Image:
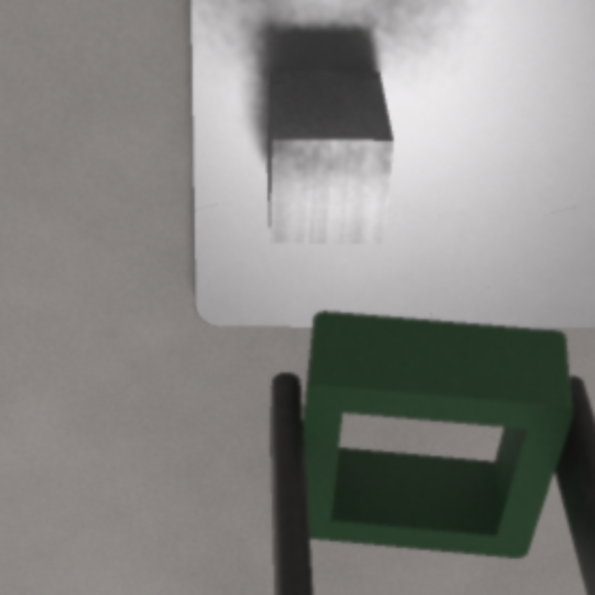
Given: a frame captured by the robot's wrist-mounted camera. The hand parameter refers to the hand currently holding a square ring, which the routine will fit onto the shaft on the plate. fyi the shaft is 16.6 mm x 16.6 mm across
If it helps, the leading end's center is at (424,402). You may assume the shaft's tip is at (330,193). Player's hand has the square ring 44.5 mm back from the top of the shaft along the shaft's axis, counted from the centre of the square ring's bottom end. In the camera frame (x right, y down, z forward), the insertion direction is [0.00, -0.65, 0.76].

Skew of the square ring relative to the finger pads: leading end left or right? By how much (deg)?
6 degrees right

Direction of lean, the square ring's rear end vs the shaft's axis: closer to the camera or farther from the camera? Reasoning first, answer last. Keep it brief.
If it were straight, the square ring would be seen about 41° from end-on
It's seen about 48° from end-on
Its rear end leans 48 - 41 = 7° farther from the camera, so its leading end points closer to the camera
Answer: Farther

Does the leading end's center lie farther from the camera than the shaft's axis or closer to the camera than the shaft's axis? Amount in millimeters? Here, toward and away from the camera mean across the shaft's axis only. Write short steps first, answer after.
Leading end at (424,402), shaft at (330,193)
Gap along the axis ≈ 44.5 mm
Pushed straight on, it lands at (388,200)
Its miss has a component of 15.9 px farther from the camera
Scale that way ≈ 6.16 px/mm
Offset = 15.9 / 6.16 = 2.6 mm
Answer: 2.6 mm farther

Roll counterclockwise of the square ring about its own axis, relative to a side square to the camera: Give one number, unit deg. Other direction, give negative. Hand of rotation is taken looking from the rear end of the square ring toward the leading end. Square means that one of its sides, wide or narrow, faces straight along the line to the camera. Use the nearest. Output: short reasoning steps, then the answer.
Across its leading end, its midline runs from (307,391) to (543,412)
Square to the camera, that would run from (307,400) to (545,403)
So it's rolled about 6° clockwise
Answer: -6

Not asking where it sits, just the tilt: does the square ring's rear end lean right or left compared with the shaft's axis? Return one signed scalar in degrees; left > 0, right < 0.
8

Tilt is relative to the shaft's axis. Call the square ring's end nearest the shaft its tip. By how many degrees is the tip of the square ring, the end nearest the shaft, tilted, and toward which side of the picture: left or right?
8° to the right
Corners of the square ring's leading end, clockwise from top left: (313,307), (568,329), (522,484), (301,464)
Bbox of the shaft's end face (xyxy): [269, 139, 394, 244]
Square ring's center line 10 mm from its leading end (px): (423,470)
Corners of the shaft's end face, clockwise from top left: (272,139), (394,140), (384,244), (269,243)
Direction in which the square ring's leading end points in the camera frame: [0.11, -0.75, 0.65]
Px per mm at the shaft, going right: 7.2
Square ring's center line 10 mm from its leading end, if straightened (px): (435,461)
